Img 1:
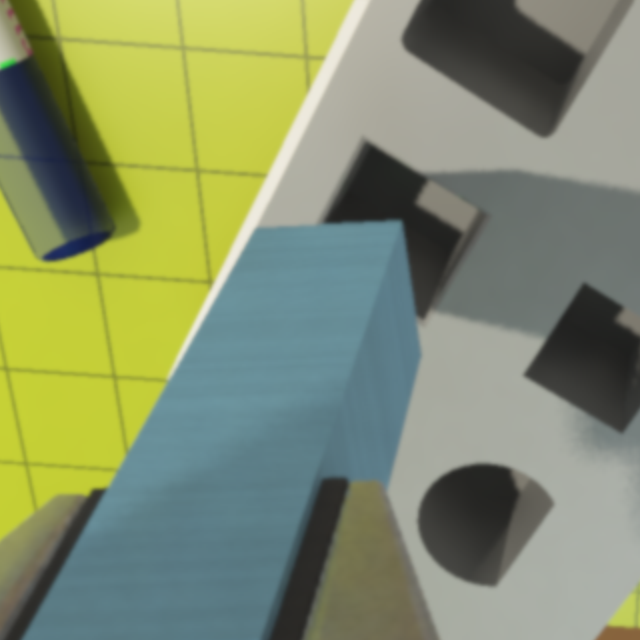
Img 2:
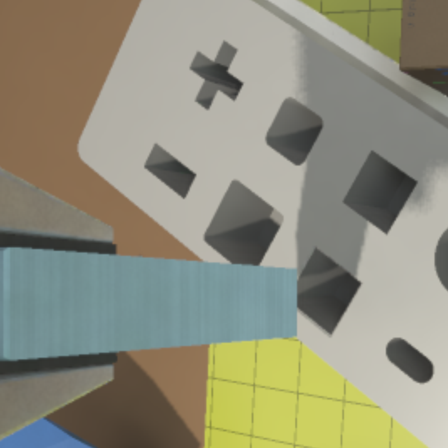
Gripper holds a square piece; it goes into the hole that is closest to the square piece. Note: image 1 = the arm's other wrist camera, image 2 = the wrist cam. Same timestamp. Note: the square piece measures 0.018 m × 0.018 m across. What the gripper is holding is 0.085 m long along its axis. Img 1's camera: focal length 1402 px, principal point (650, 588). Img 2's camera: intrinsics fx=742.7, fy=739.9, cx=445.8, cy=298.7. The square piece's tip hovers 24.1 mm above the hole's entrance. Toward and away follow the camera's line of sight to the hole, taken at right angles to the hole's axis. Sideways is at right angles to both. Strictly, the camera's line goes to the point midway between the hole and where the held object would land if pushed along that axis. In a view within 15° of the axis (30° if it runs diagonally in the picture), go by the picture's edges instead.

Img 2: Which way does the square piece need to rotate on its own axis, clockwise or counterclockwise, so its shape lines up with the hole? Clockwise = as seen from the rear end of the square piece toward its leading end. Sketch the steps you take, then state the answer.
Across its leading end, its midline runs from (269, 271) to (269, 334)
Matched to the hole, that would run from (284, 277) to (254, 328)
So it's rolled about 35° counterclockwise
Answer: clockwise

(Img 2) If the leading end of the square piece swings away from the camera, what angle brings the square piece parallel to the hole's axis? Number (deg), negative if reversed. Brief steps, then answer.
Leading end at (269, 302)
50 mm back along its center line: (128, 303)
If it were straight, that would be at (122, 314)
The difference has a component of 6.6 px closer to the camera
At about 3.66 px/mm, that's 6.6 / 3.66 = 1.8 mm
Its rear end leans asin(1.8 / 50) = 2° that way, so its leading end points farther from the camera
Answer: -2

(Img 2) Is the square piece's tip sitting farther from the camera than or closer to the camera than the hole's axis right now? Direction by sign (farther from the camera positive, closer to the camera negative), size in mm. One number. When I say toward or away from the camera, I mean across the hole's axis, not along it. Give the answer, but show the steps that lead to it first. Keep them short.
Img 2: leading end at (269, 302), hole at (322, 291)
Img 1: leading end at (341, 291), hole at (395, 235)
Let g be the gap along the axis, d the offset away from img 2's camera, and s the offset downward in img 2
s ≈ 2.2 mm
In img 2 it looks 14.2 mm out along the axis: 0.53 g + 0.85 d - 0.01 s = 14.2
In img 1 it looks 9.4 mm out along the axis: 0.39 g - 0.74 d + 0.55 s = 9.4
Solving: g = 24.2 mm, d = 1.7 mm
Answer: 1.7

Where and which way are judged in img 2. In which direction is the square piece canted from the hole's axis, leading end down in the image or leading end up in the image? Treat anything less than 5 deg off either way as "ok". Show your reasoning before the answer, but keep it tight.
Leading end at (269, 302)
50 mm back along its center line: (128, 303)
If it were straight, that would be at (122, 314)
The difference has a component of 11.0 px up in the image
At about 4.85 px/mm, that's 11.0 / 4.85 = 2.3 mm
Its rear end leans asin(2.3 / 50) = 3° that way, so its leading end points down in the image
Answer: ok
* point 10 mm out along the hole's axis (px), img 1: (381, 260)
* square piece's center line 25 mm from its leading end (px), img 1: (305, 383)
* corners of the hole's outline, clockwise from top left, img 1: (364, 141), (486, 216), (423, 322), (305, 253)
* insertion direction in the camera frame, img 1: [0.03, -0.56, 0.83]
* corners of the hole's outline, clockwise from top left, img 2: (314, 247), (360, 283), (330, 335), (285, 299)
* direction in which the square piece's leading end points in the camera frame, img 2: [0.36, 0.00, 0.93]
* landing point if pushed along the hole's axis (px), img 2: (318, 298)
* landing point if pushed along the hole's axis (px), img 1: (377, 225)
